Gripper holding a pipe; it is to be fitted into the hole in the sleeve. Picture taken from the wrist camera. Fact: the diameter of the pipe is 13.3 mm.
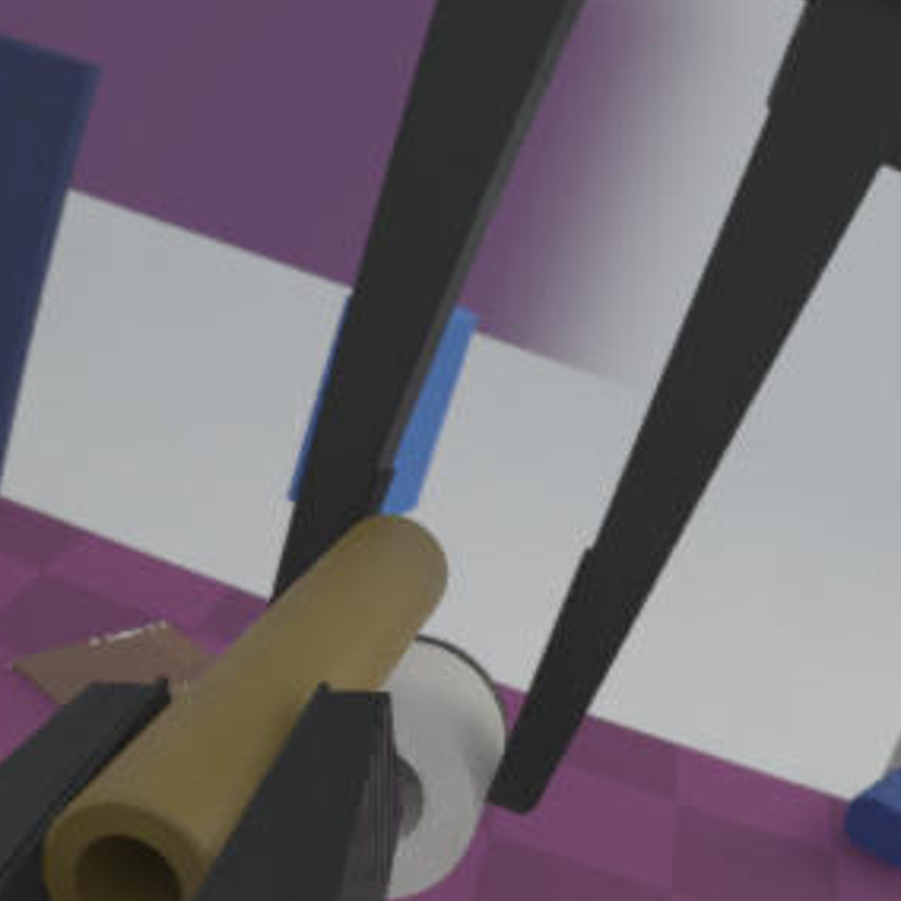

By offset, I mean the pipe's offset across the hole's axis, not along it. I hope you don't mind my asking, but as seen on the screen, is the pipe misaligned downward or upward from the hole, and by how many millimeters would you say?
Upward, 28.8 mm
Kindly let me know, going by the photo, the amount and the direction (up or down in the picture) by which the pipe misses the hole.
Up, 28.8 mm
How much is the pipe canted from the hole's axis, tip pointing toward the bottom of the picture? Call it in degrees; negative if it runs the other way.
-2
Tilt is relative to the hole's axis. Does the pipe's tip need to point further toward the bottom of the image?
Yes
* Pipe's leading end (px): (391,570)
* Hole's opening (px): (367,800)
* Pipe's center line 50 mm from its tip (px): (259,727)
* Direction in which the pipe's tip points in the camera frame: [0.03, -0.20, 0.98]
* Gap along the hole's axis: 1.4 mm
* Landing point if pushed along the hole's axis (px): (394,567)
